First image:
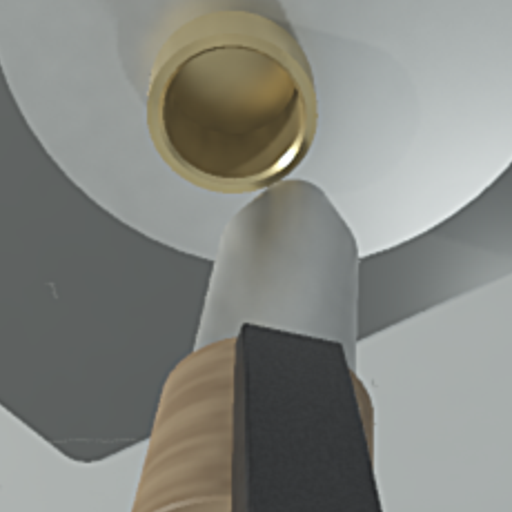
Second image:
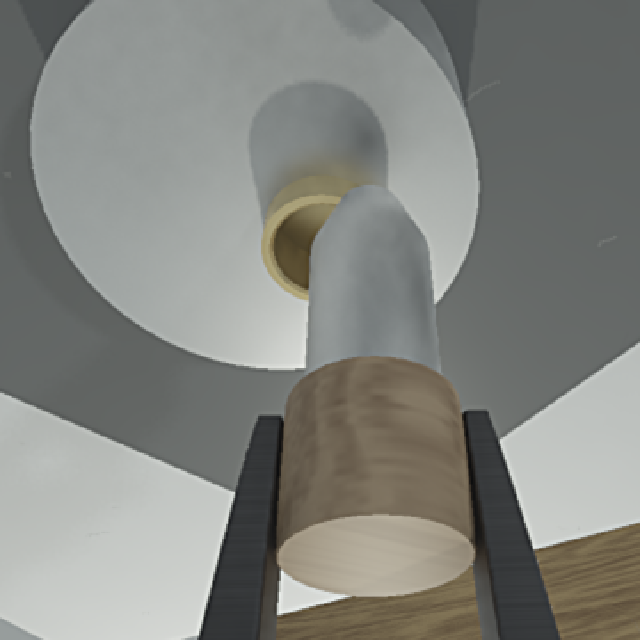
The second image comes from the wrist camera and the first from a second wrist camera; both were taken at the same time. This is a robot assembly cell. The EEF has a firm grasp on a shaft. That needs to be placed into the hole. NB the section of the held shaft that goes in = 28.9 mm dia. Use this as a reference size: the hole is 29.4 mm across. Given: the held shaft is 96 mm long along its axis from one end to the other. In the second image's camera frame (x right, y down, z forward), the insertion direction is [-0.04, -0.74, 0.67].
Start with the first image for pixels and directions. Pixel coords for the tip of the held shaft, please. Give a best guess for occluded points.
(294, 213)

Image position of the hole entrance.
(232, 119)

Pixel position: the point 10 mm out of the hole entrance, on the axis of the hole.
(232, 144)

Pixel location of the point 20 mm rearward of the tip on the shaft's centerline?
(287, 266)

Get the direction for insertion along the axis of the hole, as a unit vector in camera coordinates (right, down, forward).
[-0.03, -0.74, 0.68]

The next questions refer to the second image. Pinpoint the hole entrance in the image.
(325, 253)

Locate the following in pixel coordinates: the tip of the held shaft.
(369, 212)

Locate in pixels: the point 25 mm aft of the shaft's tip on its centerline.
(370, 280)

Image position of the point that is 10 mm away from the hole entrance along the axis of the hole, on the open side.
(323, 274)

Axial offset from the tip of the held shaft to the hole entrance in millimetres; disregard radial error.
8.7 mm

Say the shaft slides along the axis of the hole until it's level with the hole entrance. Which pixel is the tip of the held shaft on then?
(369, 195)

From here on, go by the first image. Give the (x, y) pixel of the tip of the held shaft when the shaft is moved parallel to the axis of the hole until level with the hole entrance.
(292, 191)

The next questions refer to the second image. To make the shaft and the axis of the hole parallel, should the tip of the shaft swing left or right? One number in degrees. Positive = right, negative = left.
0.2

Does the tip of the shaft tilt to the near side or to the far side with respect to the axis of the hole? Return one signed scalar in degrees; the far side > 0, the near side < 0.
-7.5

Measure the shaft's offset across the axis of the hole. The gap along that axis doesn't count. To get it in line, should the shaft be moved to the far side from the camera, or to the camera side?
To the far side from the camera, 18.2 mm.

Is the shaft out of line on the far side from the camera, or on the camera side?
On the camera side, 18.2 mm.

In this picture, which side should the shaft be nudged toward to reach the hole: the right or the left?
It should be nudged toward the left.

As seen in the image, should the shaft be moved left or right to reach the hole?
Left
